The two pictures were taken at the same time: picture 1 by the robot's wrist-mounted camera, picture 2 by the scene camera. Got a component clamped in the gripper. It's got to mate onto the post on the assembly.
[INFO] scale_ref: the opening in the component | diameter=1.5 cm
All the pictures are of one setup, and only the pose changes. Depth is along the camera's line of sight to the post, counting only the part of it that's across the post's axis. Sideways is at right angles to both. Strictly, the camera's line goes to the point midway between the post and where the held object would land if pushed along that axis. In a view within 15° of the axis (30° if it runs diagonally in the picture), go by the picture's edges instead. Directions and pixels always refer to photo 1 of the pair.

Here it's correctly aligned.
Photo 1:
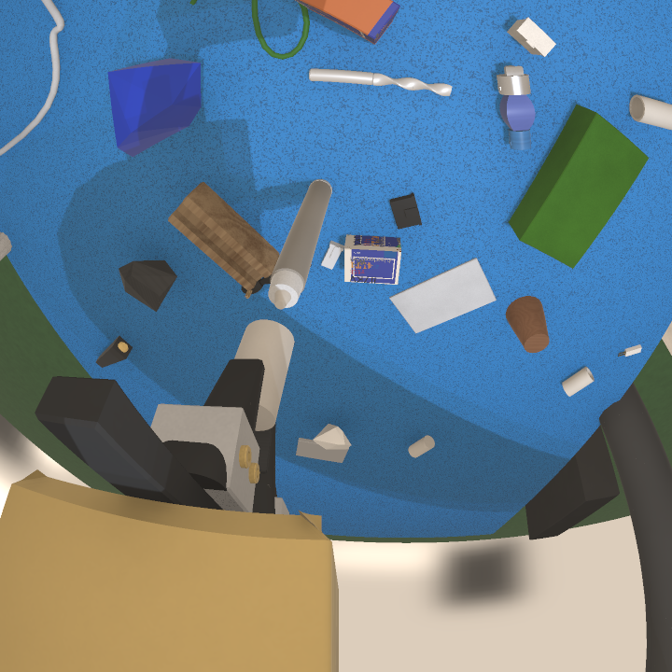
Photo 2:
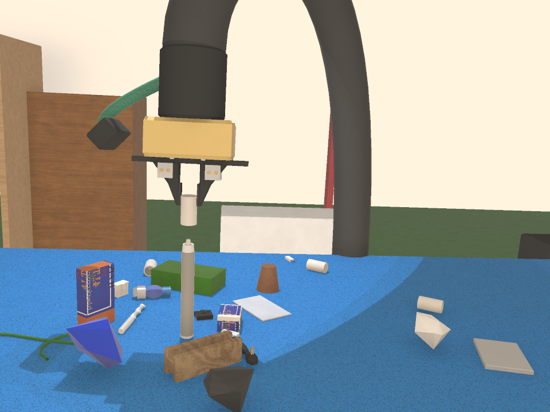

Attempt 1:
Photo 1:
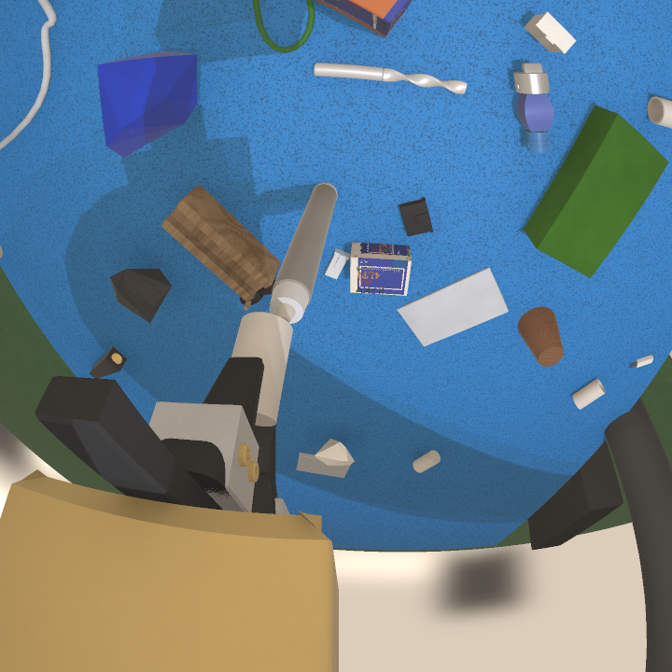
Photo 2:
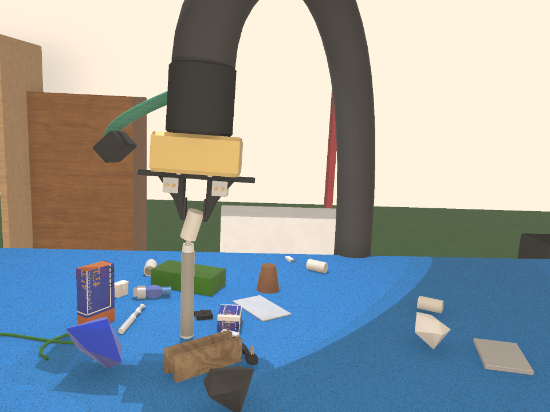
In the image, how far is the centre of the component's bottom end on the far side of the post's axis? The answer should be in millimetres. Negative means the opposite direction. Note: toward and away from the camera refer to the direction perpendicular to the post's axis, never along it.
1.9
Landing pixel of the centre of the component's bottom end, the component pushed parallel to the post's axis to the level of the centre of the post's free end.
(268, 321)

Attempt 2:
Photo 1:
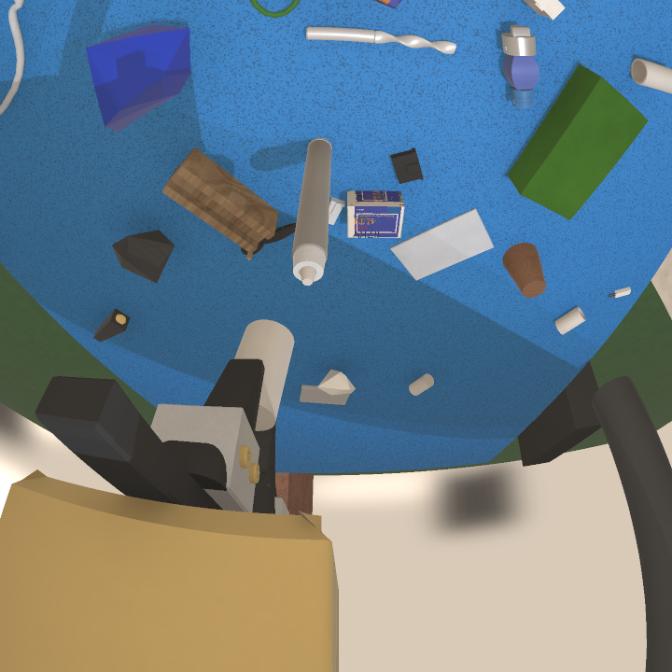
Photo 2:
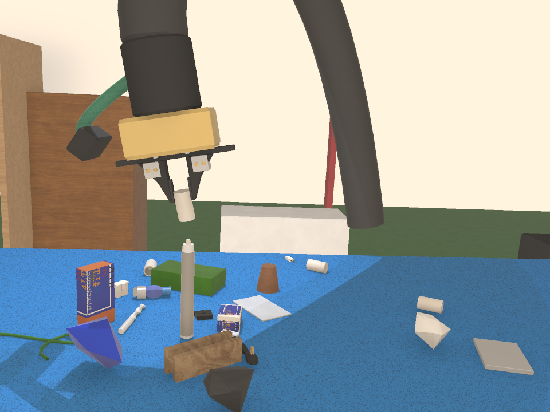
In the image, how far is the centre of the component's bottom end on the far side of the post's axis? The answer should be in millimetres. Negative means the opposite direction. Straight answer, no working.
2.7
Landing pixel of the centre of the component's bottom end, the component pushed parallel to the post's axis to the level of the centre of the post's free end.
(277, 283)

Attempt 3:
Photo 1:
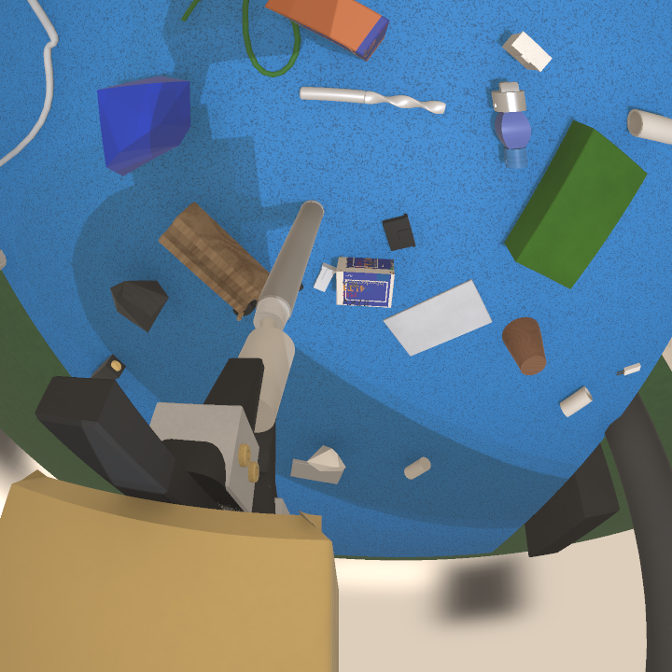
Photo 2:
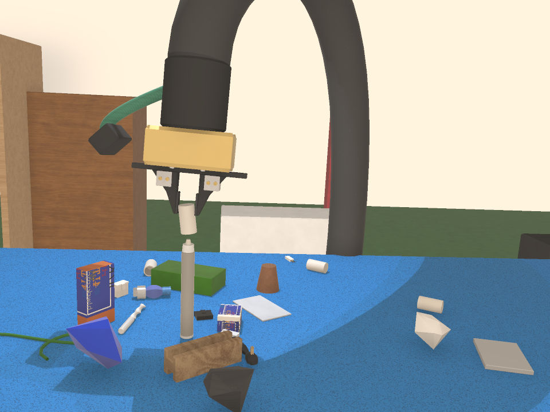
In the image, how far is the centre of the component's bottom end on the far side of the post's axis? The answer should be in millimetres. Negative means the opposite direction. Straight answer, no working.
-1.5
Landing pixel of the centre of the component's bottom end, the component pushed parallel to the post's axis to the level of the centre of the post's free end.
(274, 334)

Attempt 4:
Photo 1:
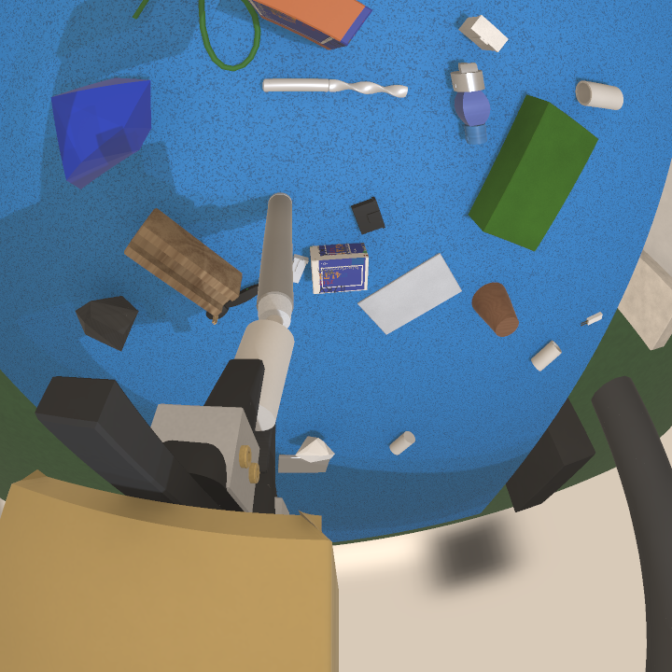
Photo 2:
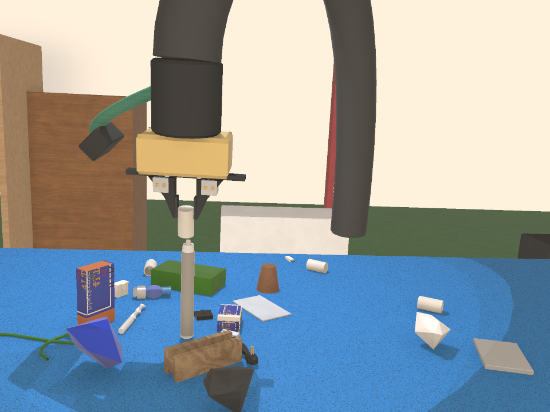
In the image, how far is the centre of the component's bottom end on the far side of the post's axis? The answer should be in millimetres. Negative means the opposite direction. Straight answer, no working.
-2.1
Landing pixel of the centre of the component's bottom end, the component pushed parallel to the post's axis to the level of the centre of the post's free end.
(269, 327)

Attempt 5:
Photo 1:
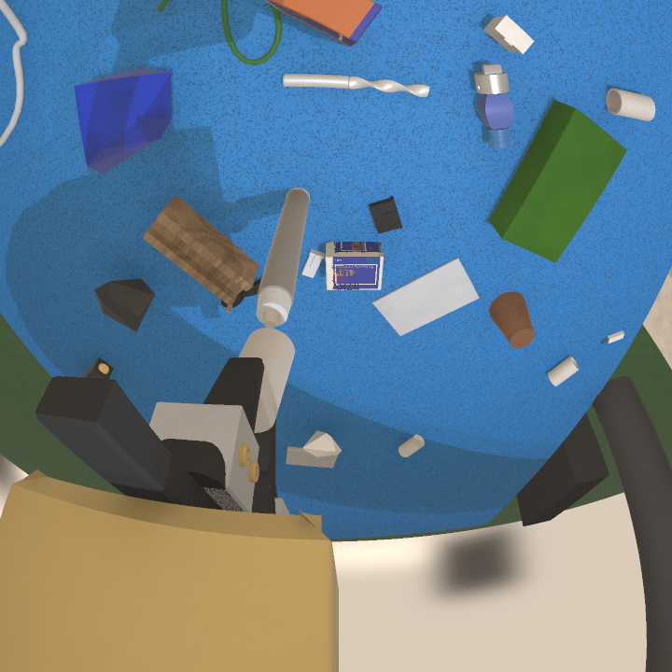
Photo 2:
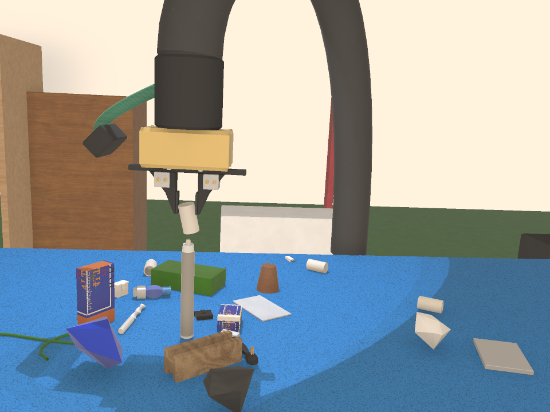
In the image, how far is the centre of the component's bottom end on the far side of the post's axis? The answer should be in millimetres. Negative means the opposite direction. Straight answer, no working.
2.9
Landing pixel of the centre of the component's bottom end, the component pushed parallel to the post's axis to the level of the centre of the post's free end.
(273, 331)
